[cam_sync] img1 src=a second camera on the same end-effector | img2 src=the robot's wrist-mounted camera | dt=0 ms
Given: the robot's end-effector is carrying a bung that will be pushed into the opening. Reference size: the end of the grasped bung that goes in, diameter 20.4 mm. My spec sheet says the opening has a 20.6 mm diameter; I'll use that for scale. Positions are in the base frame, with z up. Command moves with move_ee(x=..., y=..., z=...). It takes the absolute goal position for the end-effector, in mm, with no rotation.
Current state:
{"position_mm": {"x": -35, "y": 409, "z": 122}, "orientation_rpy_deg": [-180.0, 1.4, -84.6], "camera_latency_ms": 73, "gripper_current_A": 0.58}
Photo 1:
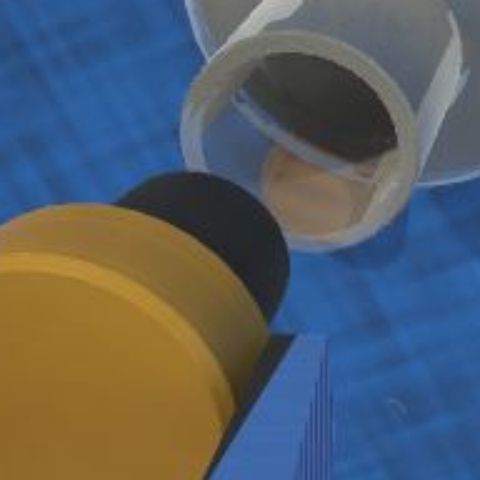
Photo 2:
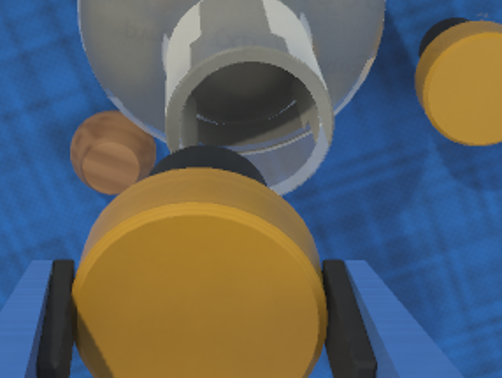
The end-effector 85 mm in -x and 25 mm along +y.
move_ee(x=-120, y=434, z=122)
